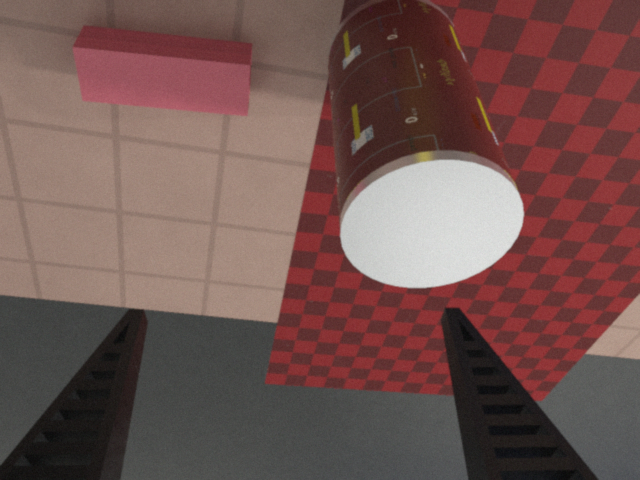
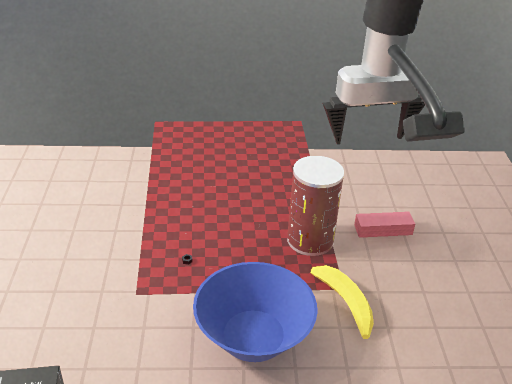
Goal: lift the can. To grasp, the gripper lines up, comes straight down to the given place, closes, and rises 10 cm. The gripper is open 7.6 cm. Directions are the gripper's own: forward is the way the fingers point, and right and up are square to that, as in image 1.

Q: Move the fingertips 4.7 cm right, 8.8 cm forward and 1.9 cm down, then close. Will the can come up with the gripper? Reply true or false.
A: true
